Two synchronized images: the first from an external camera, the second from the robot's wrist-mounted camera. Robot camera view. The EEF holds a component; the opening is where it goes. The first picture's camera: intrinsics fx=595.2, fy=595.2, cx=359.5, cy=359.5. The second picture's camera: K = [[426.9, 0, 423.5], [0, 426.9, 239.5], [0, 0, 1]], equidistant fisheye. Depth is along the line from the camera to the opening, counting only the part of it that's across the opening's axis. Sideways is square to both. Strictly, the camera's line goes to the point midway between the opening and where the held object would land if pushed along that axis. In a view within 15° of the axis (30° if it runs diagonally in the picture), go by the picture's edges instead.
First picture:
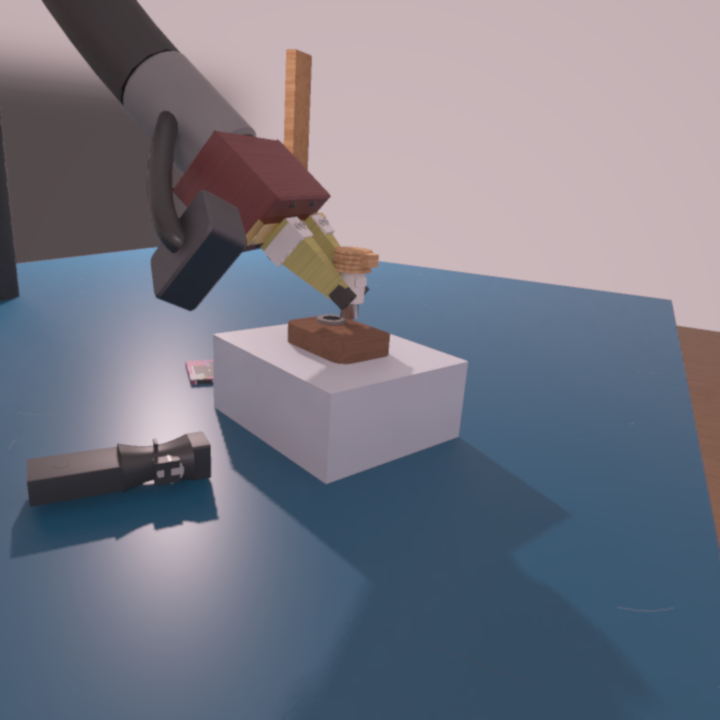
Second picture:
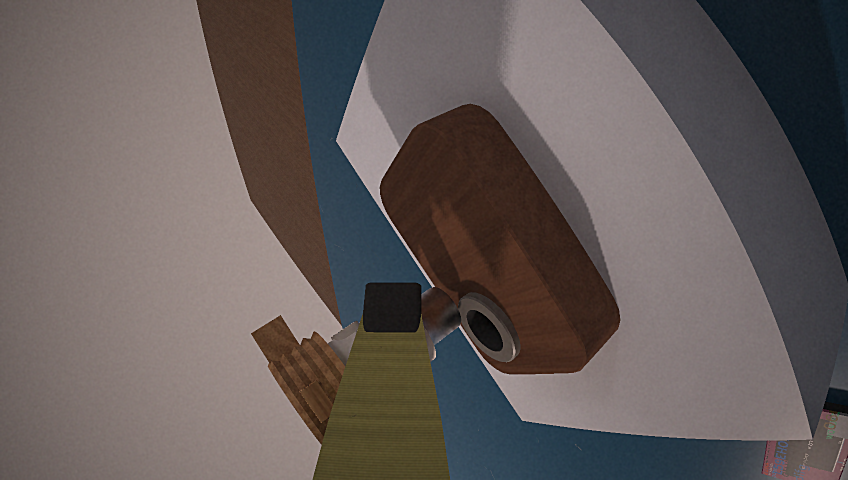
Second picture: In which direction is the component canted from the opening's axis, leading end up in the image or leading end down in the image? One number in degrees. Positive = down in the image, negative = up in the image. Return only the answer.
0
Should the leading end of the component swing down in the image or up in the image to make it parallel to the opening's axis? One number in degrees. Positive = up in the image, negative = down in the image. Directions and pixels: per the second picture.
0
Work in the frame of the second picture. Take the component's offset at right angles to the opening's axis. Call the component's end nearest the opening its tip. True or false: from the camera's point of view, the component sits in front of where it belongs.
False
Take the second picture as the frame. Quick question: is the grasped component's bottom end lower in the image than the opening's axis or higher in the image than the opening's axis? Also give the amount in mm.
11.6 mm higher
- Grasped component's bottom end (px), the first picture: (349,317)
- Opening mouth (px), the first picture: (331,317)
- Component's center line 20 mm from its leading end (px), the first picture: (350,289)
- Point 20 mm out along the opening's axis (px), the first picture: (333,290)
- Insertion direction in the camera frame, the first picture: [-0.07, 0.95, 0.30]
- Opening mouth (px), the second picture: (484,331)
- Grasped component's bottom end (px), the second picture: (445,306)
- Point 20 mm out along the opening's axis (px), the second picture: (425,377)
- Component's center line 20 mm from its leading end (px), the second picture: (387,348)
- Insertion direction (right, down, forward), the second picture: [0.76, -0.48, 0.43]
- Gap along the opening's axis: 2.2 mm
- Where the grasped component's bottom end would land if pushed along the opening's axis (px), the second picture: (451,302)
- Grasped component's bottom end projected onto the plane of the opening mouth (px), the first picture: (348,320)
